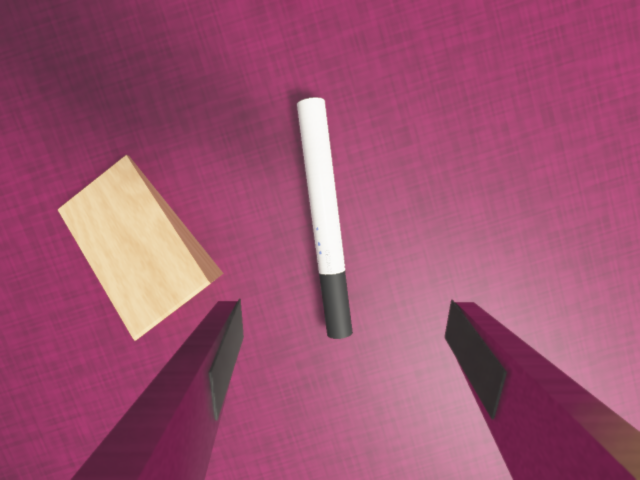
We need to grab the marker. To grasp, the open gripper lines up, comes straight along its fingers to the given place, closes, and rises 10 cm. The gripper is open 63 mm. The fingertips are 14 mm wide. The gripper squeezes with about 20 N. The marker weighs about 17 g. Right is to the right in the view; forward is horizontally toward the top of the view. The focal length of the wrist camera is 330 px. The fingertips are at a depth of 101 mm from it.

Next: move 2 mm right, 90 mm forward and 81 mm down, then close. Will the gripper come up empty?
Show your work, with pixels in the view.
Open fingertips: (275, 98) and (396, 100)
Their height above the table: 28 mm
Way in: clear.
Between the pads: nothing. They close 10 mm short of it.
Answer: Yes

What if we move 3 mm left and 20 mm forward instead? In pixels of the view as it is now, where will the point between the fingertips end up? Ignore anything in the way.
(336, 254)

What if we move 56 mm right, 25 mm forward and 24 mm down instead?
(489, 230)

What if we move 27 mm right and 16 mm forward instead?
(435, 266)

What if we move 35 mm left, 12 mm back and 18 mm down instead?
(245, 333)
